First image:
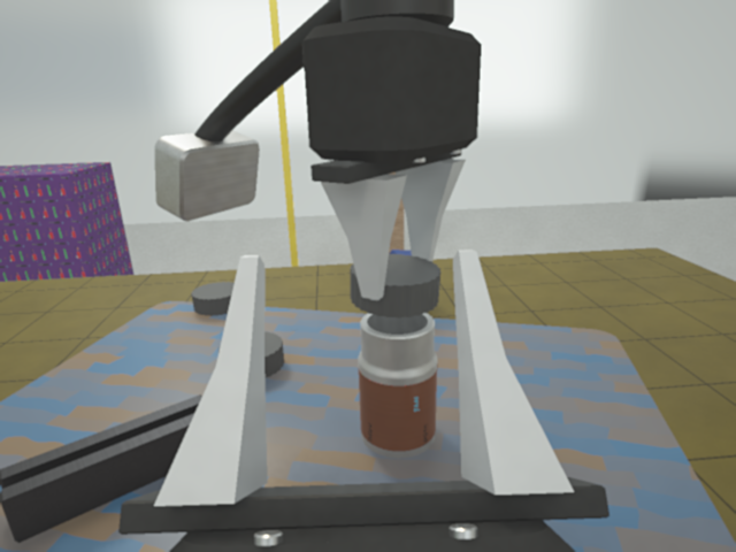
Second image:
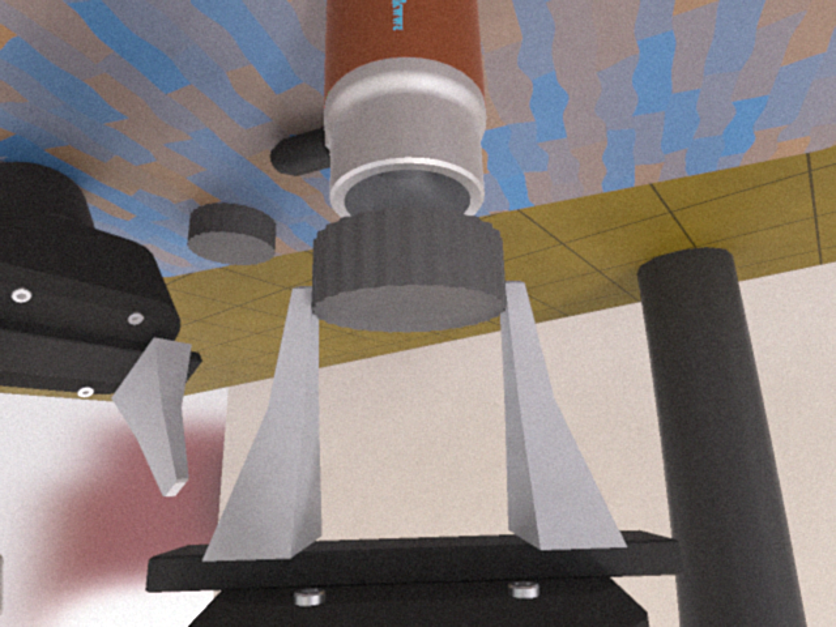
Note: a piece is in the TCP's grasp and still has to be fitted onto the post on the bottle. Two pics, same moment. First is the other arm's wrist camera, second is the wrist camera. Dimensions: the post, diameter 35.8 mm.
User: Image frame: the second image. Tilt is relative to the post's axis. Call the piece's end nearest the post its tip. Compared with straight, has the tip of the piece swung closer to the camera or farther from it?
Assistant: closer

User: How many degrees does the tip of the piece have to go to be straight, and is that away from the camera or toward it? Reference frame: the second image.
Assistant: 3°, away from the camera

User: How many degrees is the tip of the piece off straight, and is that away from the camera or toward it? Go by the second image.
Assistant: 3°, toward the camera

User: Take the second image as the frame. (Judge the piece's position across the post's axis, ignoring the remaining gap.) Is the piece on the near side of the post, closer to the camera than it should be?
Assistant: Yes

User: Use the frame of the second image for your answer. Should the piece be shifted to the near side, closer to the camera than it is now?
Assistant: No
